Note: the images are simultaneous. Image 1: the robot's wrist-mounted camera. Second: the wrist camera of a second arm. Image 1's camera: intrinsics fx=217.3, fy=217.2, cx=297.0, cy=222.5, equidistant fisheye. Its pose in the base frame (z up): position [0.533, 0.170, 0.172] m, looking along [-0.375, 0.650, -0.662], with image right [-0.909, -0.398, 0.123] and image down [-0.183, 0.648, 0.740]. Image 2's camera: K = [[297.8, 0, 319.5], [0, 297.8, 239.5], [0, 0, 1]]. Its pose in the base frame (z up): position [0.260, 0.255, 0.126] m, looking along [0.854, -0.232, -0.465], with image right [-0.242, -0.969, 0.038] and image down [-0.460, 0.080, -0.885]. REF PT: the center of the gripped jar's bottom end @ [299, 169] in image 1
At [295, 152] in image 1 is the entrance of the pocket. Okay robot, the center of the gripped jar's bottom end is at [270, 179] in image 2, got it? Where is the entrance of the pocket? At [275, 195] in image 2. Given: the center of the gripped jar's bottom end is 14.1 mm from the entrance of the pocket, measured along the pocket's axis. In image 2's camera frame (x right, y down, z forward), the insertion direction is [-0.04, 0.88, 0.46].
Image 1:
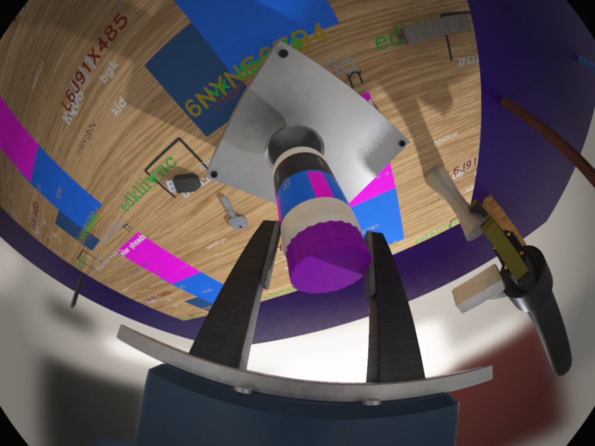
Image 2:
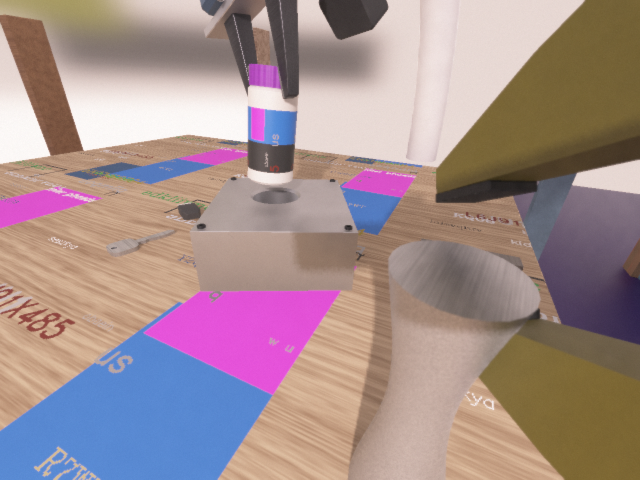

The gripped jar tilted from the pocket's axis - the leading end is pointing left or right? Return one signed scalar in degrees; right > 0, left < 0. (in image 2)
-4
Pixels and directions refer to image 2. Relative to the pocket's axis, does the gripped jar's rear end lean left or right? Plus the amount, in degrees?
right, 4°
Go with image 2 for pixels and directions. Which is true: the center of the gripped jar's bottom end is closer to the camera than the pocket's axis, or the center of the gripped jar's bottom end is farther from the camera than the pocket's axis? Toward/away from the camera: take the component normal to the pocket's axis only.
closer
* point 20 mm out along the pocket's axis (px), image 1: [298, 168]
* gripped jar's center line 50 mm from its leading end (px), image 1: [317, 225]
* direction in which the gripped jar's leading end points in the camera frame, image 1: [-0.15, -0.69, 0.71]
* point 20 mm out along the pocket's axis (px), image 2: [274, 170]
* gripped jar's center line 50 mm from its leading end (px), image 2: [272, 109]
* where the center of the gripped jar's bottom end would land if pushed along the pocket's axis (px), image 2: [271, 196]
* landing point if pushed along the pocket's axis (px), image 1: [297, 158]
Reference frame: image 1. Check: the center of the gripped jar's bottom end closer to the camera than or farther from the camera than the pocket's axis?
farther
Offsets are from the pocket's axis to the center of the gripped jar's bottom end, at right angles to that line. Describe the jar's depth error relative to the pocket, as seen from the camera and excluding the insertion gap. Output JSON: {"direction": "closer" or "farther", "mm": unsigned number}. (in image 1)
{"direction": "farther", "mm": 5.2}
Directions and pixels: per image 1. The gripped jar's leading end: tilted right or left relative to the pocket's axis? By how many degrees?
left, 2°
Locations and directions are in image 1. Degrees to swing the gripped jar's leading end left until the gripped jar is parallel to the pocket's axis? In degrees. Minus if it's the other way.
-2
